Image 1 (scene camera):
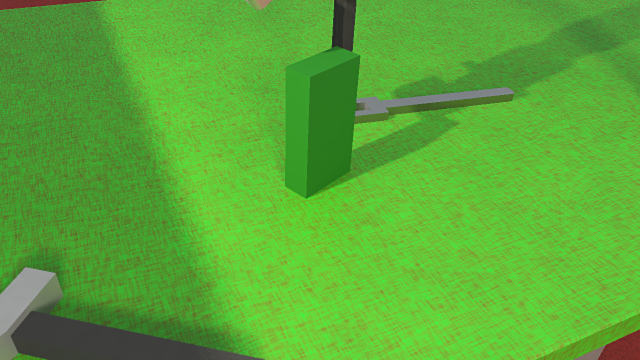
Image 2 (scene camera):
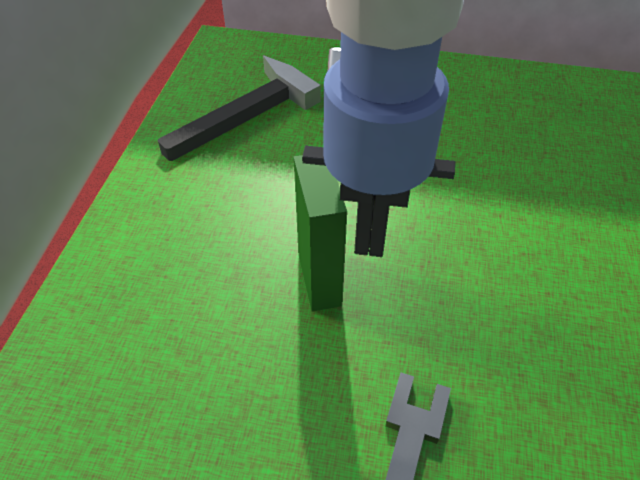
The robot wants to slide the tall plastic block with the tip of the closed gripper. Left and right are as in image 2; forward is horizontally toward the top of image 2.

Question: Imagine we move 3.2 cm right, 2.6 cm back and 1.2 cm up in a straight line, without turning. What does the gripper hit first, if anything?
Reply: Nothing
